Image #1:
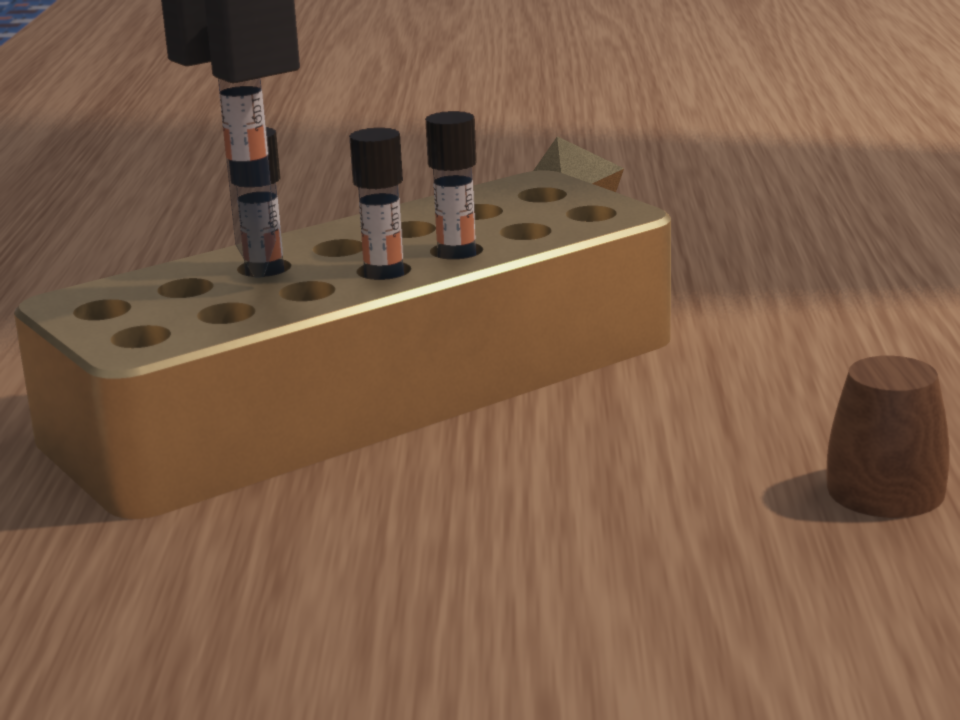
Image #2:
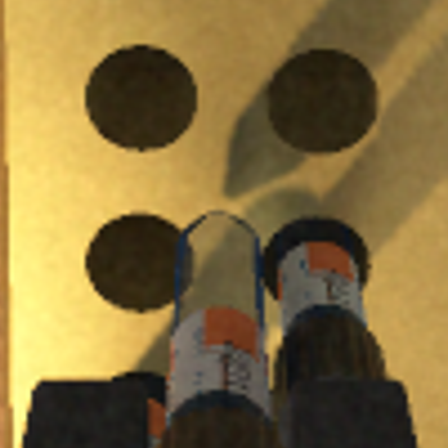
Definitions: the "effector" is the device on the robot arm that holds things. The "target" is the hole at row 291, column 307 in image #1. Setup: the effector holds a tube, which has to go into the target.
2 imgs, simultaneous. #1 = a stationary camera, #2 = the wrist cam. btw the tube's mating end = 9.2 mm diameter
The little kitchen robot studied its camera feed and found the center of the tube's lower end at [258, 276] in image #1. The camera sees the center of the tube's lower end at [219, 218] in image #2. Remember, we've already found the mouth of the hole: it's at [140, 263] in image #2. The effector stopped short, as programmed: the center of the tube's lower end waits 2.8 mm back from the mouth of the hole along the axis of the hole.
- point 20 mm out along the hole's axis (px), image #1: [299, 206]
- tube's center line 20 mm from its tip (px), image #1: [250, 192]
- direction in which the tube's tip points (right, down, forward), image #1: [0.04, 0.92, 0.40]
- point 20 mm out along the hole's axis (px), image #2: [130, 353]
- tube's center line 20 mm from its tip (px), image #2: [219, 305]
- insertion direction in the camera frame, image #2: [0.00, -0.27, 0.96]
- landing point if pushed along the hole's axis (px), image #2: [219, 207]
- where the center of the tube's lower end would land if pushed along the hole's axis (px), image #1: [260, 287]

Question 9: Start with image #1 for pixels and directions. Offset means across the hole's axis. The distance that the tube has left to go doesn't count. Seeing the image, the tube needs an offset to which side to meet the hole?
The right

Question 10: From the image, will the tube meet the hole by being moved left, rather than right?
No

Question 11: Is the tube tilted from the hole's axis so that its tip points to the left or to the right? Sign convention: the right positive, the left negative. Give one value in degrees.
0.0

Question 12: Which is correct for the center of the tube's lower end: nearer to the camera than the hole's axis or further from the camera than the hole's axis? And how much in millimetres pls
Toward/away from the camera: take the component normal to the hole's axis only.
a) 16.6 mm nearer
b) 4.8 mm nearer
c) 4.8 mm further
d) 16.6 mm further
c

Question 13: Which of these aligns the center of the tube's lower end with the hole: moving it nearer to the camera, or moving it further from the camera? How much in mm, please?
nearer, 4.8 mm
